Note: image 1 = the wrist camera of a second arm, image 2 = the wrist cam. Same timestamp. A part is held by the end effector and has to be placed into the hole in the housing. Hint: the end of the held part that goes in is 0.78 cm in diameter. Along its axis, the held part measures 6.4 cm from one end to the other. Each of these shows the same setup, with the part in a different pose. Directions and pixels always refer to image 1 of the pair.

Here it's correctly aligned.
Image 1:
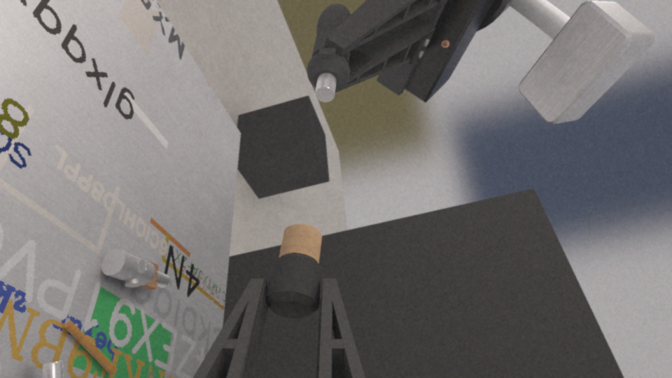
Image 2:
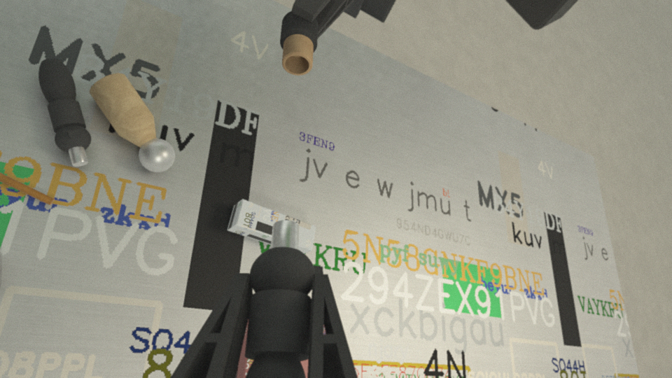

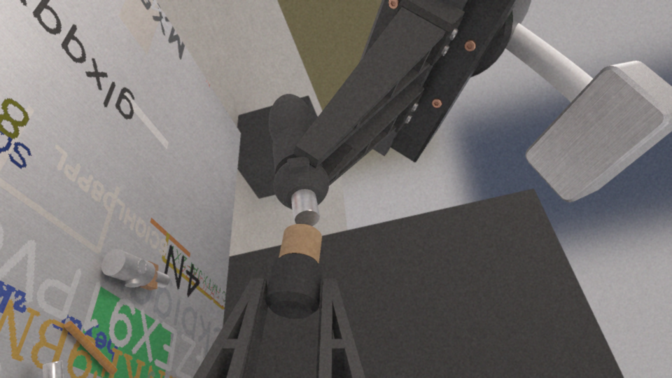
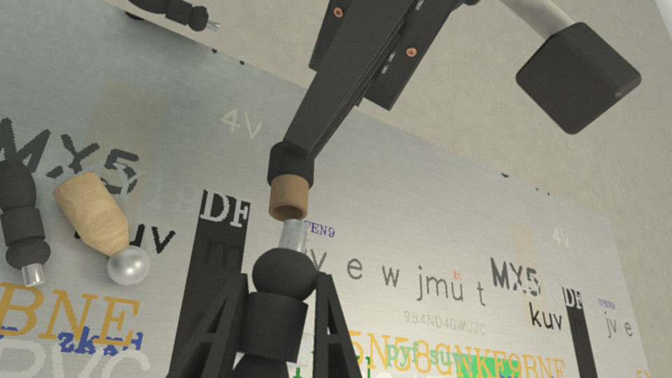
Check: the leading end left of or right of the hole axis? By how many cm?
0.05 cm right
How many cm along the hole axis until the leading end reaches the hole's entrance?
0.36 cm

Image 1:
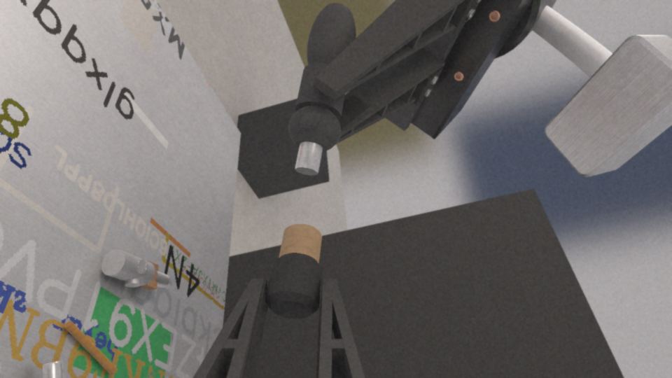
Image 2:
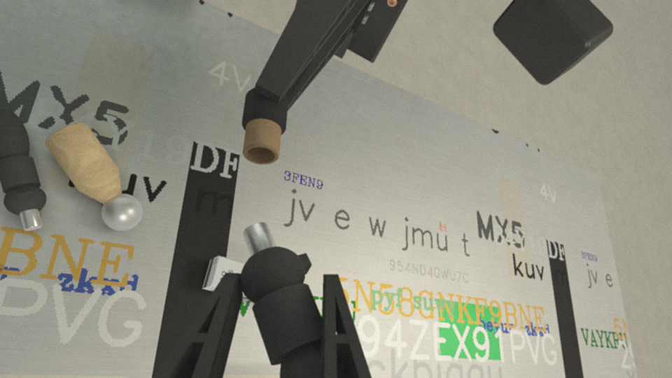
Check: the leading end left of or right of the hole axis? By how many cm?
0.21 cm left
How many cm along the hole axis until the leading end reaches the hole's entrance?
2.44 cm

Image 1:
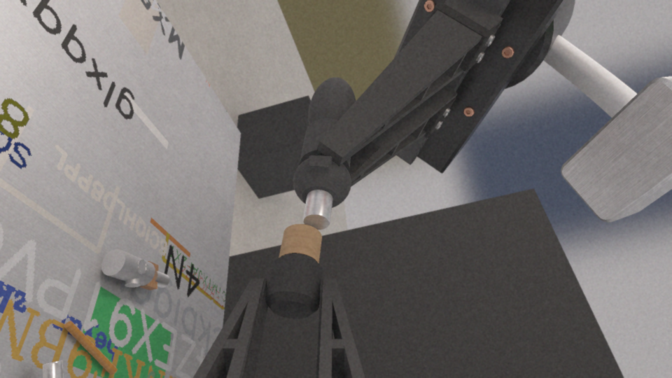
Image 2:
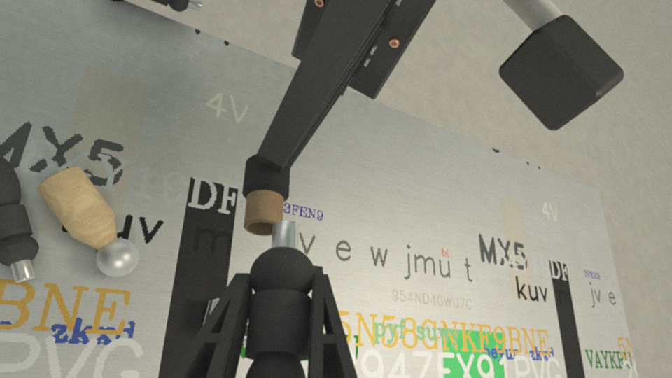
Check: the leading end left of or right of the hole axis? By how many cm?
0.34 cm right
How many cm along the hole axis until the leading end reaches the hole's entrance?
0.02 cm

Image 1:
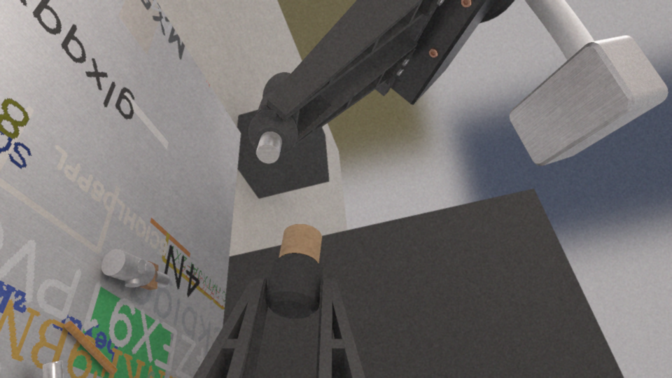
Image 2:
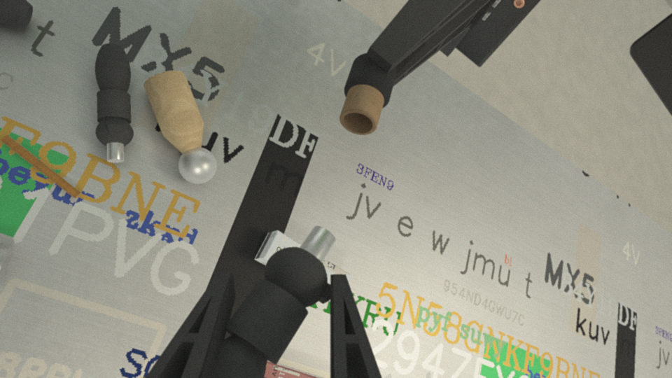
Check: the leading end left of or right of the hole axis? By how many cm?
1.60 cm left
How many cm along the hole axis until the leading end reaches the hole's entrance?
2.97 cm
